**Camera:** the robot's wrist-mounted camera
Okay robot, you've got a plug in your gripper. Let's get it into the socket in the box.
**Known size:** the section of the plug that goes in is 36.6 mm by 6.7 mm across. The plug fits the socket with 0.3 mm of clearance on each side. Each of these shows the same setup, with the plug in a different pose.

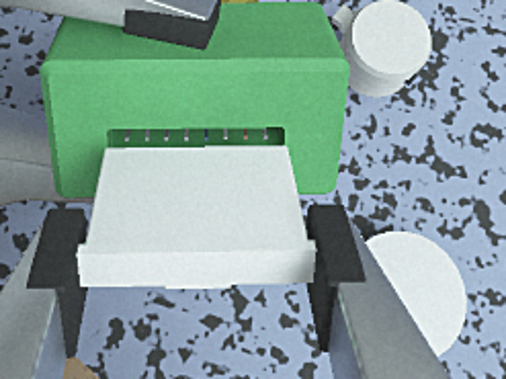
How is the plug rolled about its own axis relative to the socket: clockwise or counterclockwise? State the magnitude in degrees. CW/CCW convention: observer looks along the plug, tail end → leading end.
0 deg
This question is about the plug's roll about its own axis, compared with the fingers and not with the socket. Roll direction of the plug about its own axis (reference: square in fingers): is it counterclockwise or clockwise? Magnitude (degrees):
0 deg
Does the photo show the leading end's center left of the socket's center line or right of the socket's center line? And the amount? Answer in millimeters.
0.0 mm

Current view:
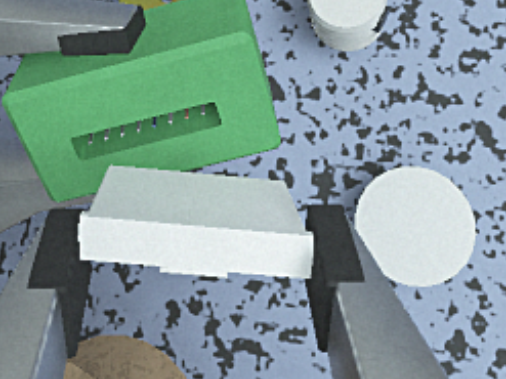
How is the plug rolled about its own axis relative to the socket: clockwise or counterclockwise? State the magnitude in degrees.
22 deg clockwise
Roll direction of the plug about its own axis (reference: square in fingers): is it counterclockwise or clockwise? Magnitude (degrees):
6 deg clockwise
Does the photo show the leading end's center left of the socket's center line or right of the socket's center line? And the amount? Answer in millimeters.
11.9 mm right

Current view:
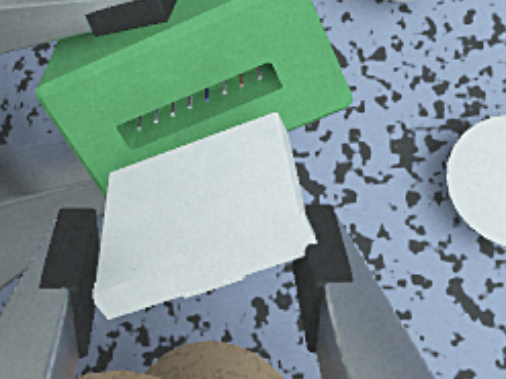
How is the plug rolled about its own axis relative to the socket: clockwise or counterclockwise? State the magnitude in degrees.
2 deg clockwise
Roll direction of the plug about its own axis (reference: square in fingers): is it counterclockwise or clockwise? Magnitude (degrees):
24 deg counterclockwise
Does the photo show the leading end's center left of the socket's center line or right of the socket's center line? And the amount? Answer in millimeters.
0.2 mm left

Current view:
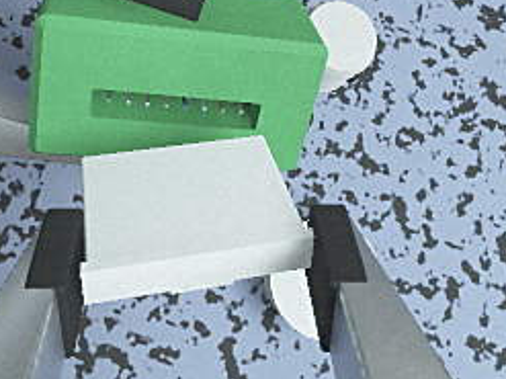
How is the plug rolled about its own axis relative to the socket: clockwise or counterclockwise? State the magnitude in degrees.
10 deg counterclockwise
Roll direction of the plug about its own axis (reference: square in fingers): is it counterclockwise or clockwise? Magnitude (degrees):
0 deg
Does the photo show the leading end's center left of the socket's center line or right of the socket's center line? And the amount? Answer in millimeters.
1.2 mm left

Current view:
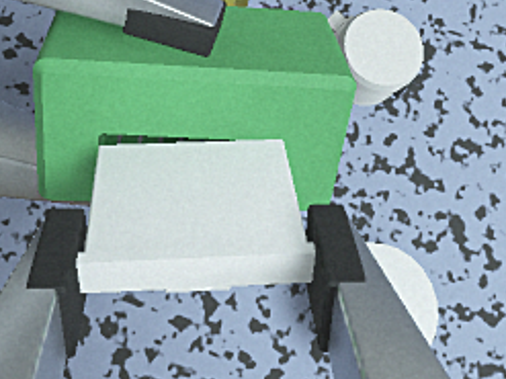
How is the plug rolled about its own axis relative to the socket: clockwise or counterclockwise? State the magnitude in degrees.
5 deg counterclockwise
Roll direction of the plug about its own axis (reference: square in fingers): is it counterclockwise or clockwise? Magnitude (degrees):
0 deg
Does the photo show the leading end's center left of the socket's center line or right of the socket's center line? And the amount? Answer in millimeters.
0.0 mm
